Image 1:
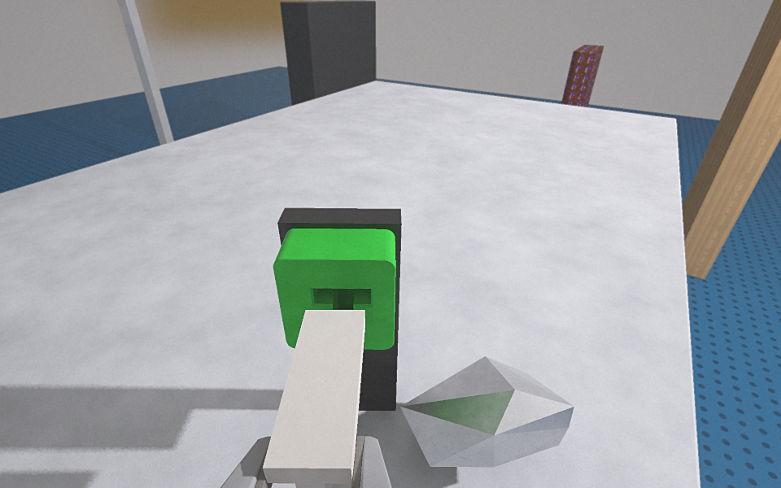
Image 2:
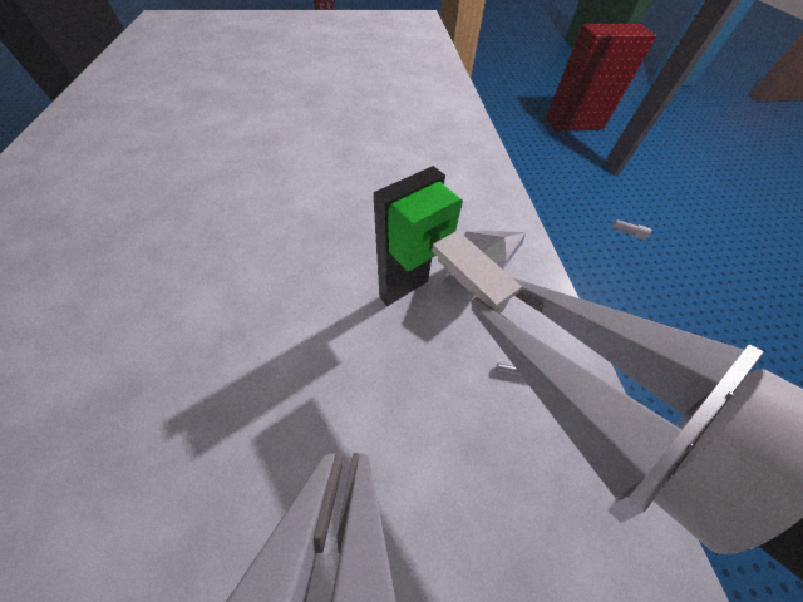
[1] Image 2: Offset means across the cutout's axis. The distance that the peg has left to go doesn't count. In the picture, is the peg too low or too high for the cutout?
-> It's too low in the picture.

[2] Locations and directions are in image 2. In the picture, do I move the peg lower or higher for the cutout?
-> Move it higher in the picture.

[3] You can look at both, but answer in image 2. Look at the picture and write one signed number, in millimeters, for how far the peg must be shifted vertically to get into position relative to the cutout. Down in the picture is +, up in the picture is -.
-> -1.5 mm
